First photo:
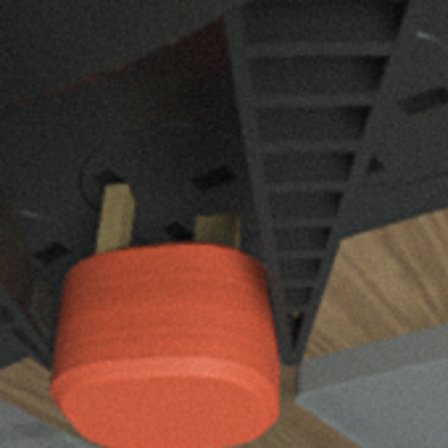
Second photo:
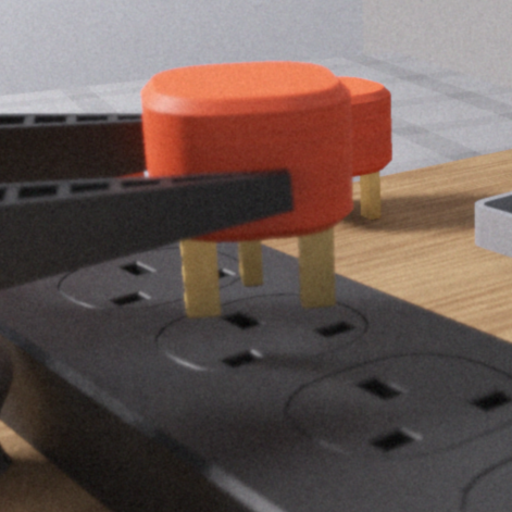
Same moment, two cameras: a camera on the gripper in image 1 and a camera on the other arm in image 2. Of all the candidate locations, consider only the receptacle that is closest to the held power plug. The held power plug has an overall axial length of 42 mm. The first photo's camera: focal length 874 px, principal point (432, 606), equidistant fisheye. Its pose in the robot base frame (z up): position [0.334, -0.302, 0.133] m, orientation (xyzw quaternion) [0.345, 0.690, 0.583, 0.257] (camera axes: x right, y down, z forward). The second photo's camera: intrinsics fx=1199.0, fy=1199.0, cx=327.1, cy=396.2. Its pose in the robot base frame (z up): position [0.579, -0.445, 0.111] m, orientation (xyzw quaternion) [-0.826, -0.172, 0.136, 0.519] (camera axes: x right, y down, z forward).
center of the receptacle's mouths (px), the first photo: (182, 193)
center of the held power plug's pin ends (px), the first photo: (180, 221)
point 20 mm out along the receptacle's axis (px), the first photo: (173, 275)
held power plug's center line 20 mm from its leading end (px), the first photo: (172, 309)
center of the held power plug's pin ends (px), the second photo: (255, 293)
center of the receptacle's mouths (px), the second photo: (262, 330)
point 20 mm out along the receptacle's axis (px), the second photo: (255, 234)
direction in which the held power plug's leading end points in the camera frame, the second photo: [0.03, 0.91, 0.42]
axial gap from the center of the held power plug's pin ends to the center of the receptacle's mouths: 7.8 mm
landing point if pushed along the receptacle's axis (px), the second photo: (258, 329)
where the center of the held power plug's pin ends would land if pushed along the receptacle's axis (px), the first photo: (184, 190)
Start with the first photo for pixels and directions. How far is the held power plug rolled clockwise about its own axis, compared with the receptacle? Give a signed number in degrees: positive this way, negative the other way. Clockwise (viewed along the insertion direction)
27
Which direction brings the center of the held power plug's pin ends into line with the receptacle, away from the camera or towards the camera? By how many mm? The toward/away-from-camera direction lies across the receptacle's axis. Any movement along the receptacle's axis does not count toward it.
0.9 mm away
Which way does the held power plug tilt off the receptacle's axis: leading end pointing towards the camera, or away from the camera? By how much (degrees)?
1° towards
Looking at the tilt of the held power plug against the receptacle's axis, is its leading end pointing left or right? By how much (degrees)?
0°
